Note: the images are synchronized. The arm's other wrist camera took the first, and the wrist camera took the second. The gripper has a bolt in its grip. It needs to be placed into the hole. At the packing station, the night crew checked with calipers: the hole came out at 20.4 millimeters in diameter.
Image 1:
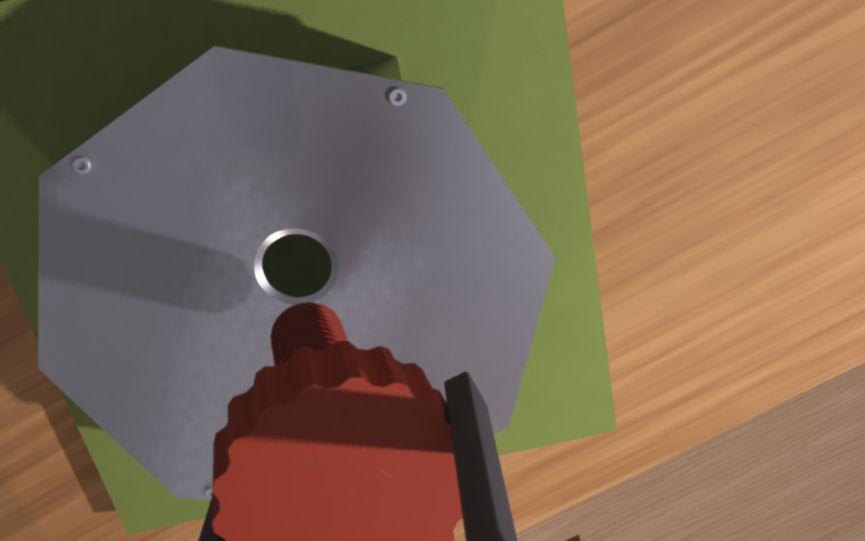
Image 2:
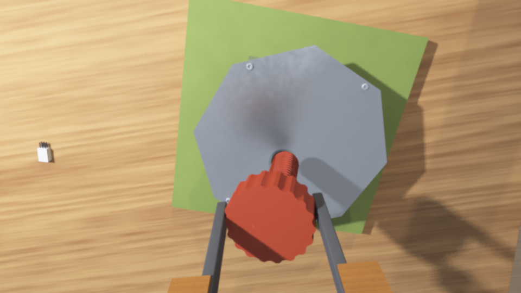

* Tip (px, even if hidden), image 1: [306, 334]
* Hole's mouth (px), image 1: [296, 267]
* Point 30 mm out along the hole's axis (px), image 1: [287, 313]
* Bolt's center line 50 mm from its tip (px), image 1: [329, 424]
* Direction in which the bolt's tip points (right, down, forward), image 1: [-0.25, -0.31, 0.92]
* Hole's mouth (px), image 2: [283, 162]
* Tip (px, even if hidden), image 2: [285, 163]
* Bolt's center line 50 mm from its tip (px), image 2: [276, 198]
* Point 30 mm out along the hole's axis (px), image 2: [286, 179]
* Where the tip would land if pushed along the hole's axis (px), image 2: [283, 151]
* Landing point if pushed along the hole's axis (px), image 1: [312, 296]
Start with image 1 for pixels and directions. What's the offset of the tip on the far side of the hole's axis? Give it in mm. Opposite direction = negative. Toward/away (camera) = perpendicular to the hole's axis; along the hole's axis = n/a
8
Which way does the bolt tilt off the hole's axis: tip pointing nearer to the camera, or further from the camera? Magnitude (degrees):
Further, 7 deg
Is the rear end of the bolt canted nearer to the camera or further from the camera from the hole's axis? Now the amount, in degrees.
Nearer, 7 deg
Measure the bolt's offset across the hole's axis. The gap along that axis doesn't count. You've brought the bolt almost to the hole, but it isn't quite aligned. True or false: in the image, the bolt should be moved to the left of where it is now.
True
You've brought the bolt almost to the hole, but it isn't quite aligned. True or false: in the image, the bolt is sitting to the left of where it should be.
False
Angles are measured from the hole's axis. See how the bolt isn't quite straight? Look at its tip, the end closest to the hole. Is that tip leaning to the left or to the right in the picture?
Left
